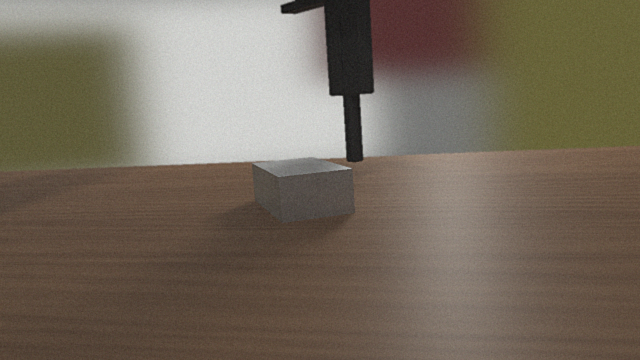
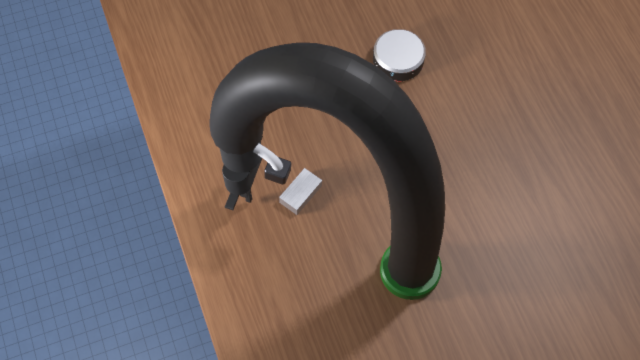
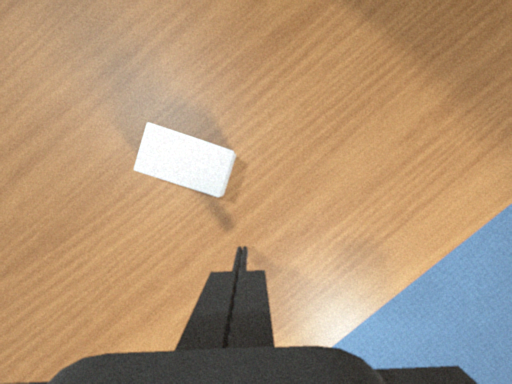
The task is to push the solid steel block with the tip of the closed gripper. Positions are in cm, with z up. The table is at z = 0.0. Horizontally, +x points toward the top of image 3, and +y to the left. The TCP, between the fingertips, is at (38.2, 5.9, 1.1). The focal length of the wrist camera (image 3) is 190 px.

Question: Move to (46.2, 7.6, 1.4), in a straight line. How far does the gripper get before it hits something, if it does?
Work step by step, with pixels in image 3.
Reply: Path of the gripper's tip: (242, 251) to (218, 146)
Height above the table: 1.1 cm to 1.4 cm
After 4.9 cm, a finger hits the solid steel block at (223, 186).
Answer: About 4.9 cm
